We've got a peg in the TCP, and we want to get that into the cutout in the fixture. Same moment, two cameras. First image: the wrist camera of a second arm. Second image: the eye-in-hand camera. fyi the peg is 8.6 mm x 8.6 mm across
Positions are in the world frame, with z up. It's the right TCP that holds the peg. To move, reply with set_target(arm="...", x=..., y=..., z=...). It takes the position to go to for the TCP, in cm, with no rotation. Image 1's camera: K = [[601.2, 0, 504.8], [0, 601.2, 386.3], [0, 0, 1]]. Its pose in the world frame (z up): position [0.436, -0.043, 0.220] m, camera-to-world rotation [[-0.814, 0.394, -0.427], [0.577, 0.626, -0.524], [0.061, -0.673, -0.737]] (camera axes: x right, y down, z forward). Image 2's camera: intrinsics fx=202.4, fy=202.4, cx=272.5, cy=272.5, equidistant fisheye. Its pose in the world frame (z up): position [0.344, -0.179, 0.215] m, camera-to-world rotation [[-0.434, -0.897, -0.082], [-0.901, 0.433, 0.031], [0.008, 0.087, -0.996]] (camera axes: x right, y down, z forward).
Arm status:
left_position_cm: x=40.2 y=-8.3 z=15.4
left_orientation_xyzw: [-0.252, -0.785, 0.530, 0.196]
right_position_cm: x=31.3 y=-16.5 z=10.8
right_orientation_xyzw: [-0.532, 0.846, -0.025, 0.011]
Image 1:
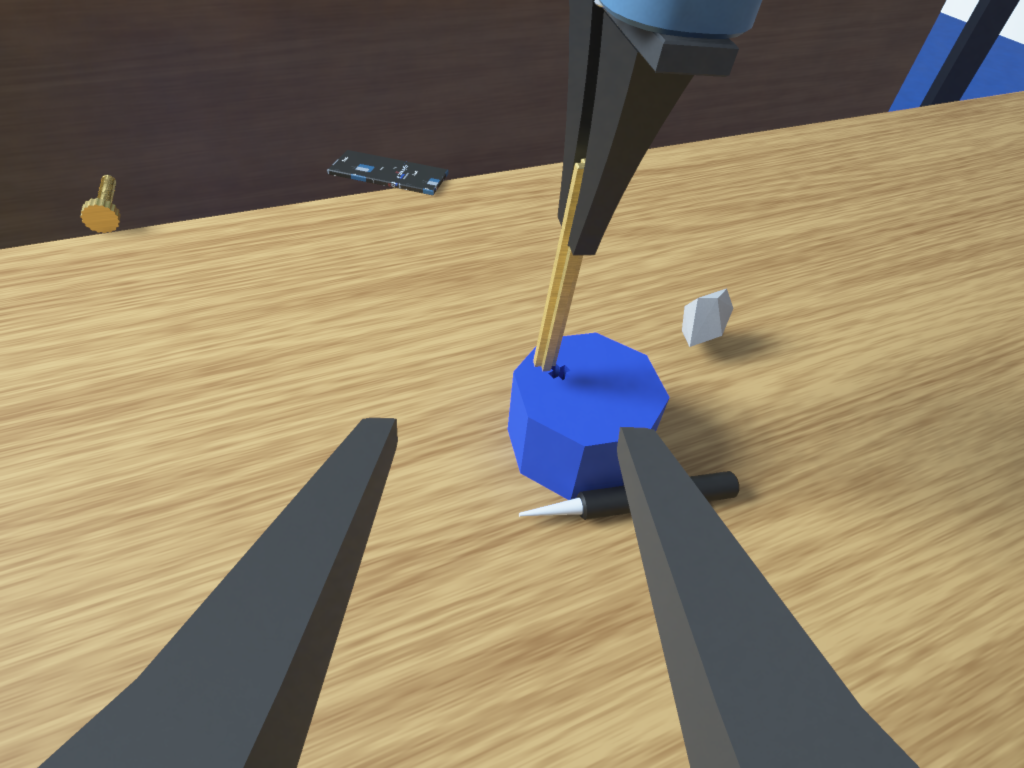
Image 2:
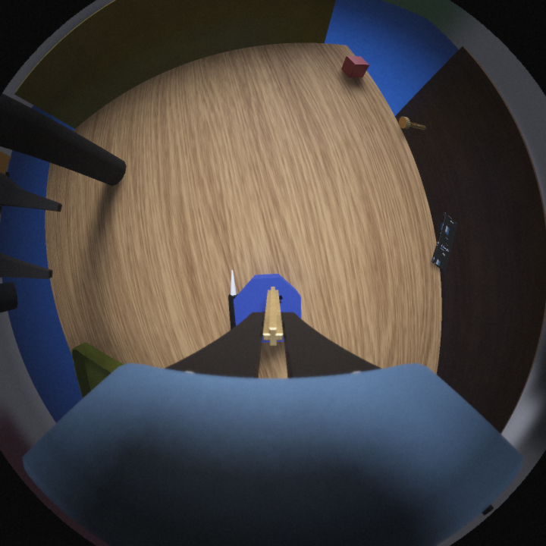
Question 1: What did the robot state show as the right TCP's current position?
x=31.3 y=-16.5 z=10.8
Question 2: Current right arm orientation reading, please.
[-0.532, 0.846, -0.025, 0.011]
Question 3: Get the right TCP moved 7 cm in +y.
set_target(arm="right", x=31.3, y=-9.5, z=10.8)
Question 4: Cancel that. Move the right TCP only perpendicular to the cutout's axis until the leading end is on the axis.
set_target(arm="right", x=30.4, y=-16.5, z=10.8)
